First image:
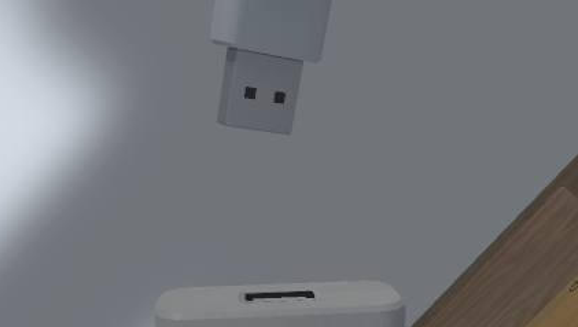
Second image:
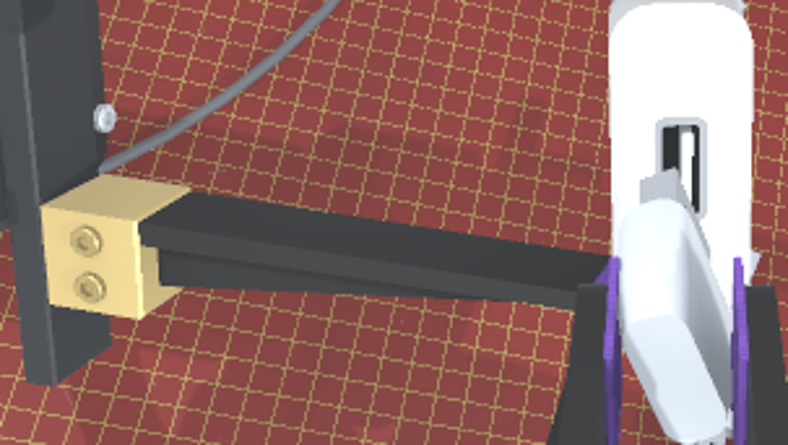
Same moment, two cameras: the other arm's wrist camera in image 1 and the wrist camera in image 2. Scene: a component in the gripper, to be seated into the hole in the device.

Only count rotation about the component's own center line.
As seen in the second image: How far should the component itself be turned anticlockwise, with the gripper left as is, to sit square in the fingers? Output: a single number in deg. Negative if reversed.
-21
